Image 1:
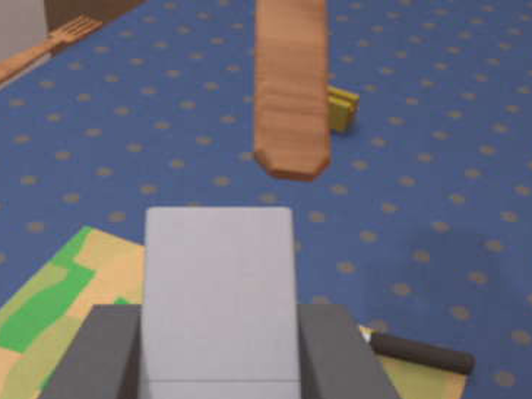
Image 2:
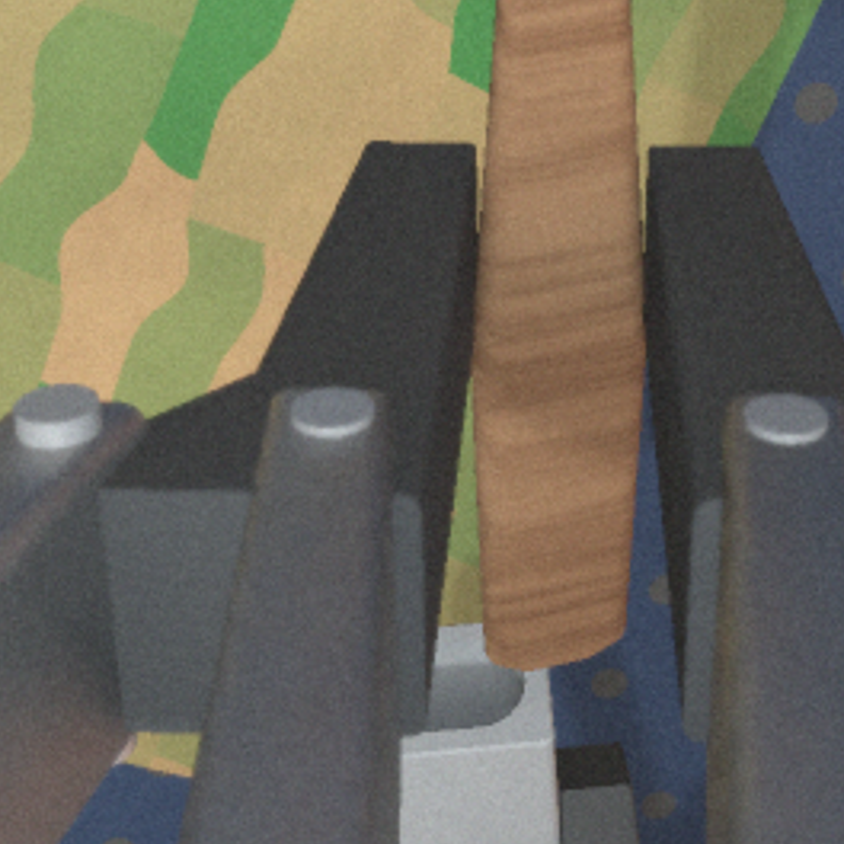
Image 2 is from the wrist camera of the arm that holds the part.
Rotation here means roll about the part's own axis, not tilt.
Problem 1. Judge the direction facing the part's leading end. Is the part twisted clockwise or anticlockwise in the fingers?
clockwise
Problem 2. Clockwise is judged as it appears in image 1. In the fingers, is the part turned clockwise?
yes
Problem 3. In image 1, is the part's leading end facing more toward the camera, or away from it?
toward
